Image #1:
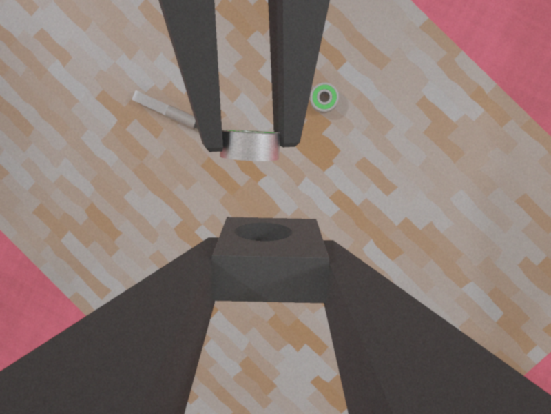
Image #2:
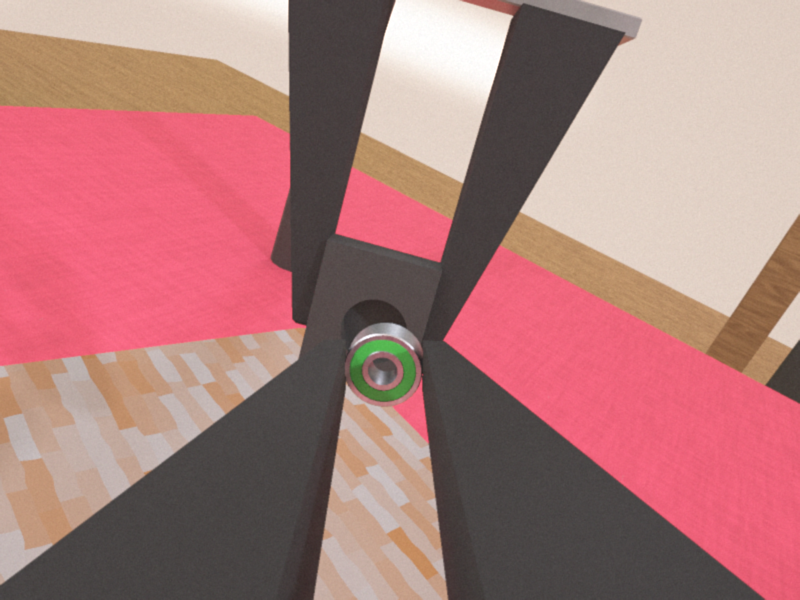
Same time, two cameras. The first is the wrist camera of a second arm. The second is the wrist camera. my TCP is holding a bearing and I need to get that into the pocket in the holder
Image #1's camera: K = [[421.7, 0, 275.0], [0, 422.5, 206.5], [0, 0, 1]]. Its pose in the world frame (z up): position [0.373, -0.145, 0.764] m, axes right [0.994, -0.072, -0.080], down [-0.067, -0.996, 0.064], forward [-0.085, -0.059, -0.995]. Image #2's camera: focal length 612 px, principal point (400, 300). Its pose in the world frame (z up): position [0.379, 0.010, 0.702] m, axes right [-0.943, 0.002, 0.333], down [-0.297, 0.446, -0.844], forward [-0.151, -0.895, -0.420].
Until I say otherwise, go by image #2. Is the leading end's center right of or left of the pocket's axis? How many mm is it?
right, 5.5 mm

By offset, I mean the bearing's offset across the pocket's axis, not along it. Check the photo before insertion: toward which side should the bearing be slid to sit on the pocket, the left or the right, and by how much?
The left, 5.5 mm

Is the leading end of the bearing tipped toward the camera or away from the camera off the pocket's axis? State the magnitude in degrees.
toward, 3 degrees

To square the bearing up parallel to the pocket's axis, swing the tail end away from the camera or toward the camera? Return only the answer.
toward

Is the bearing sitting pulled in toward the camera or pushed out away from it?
Pulled in toward the camera, 1.9 mm.

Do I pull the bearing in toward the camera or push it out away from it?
Push it out away from the camera, 1.9 mm.

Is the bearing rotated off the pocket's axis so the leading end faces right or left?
right

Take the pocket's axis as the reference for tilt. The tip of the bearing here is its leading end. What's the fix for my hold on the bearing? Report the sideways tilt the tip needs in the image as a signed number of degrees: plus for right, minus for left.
-2°
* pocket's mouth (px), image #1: (263, 231)
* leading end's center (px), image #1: (249, 157)
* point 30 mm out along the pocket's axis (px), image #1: (265, 151)
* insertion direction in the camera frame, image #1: [-0.03, 0.96, 0.26]
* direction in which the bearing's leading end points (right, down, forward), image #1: [-0.05, 0.98, 0.21]
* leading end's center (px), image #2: (386, 358)
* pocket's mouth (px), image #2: (373, 331)
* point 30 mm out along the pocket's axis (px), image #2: (365, 362)
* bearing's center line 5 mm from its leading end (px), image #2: (384, 365)
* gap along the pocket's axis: 27.9 mm
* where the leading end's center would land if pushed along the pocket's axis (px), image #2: (391, 330)
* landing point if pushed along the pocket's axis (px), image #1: (248, 232)
